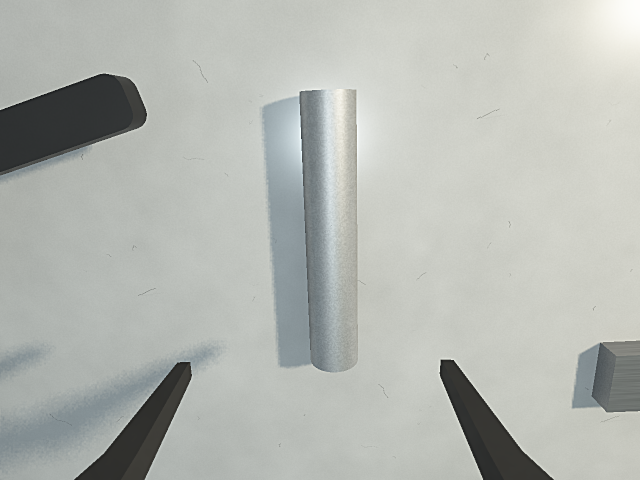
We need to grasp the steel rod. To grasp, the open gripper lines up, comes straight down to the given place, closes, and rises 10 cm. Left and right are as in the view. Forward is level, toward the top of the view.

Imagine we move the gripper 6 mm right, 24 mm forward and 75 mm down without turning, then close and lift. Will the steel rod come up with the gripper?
No.

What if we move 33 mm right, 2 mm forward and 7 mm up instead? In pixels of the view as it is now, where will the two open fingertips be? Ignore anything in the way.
[282, 375] and [544, 372]
